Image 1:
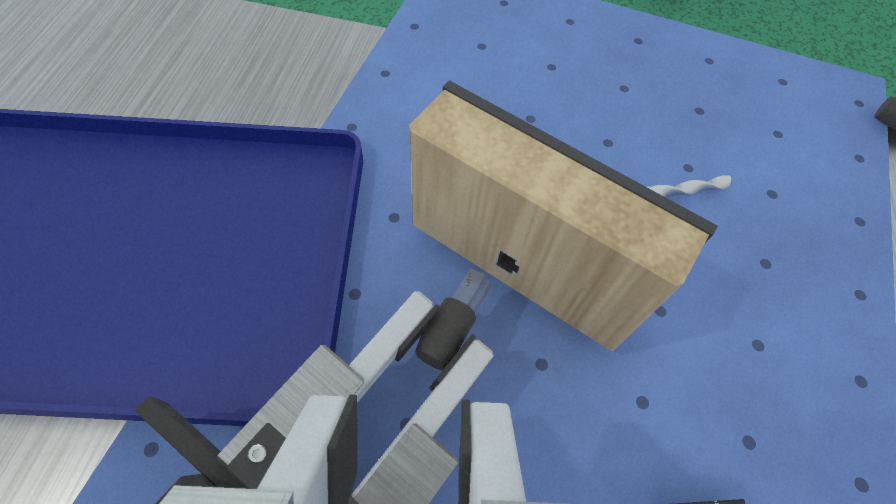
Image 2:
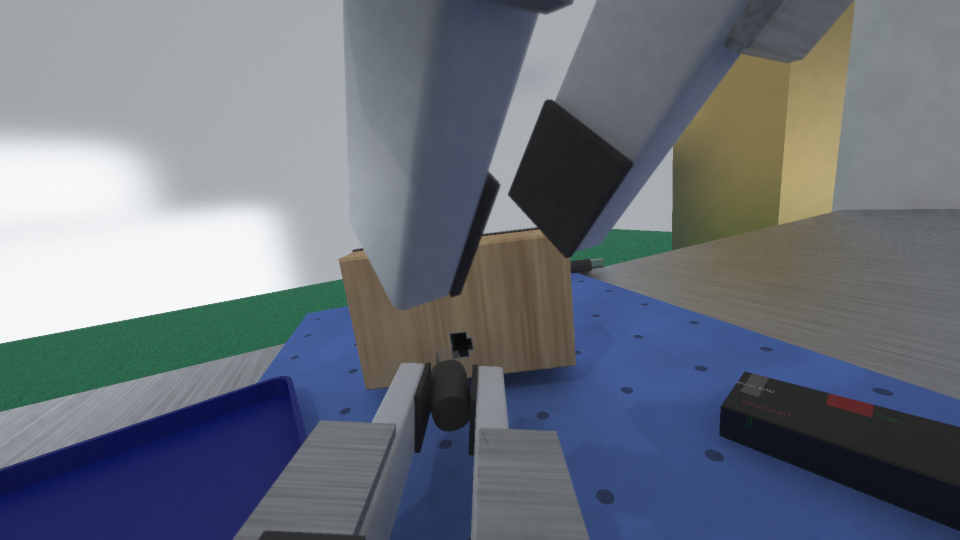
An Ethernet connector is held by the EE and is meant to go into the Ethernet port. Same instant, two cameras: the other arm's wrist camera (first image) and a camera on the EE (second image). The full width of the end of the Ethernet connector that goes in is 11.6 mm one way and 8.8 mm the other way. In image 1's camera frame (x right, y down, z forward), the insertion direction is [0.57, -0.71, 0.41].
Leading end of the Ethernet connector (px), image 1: (478,278)
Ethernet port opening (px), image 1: (505,262)
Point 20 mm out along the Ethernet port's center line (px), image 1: (478,299)
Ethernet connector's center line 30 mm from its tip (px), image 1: (441,340)
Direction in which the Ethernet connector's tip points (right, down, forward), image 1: [0.49, -0.76, 0.43]
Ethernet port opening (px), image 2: (459,345)
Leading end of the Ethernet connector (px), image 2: (447,359)
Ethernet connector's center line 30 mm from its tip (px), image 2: (450,398)
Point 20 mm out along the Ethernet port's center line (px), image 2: (458,365)
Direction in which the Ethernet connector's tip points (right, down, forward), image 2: [-0.12, -0.21, 0.97]
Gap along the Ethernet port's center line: 12 mm
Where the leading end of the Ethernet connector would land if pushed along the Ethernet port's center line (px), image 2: (449,346)
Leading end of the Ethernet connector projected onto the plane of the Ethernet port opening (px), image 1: (495,256)
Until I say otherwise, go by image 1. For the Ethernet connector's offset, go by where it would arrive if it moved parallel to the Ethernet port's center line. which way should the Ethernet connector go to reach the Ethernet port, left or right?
right
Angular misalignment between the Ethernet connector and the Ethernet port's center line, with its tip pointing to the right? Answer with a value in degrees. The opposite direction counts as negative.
-5
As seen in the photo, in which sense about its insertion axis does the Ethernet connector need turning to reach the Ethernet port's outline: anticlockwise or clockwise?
clockwise
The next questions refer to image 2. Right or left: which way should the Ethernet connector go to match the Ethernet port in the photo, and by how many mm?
Right, 5 mm
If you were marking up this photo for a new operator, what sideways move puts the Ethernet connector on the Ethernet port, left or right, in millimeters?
Right, 5 mm
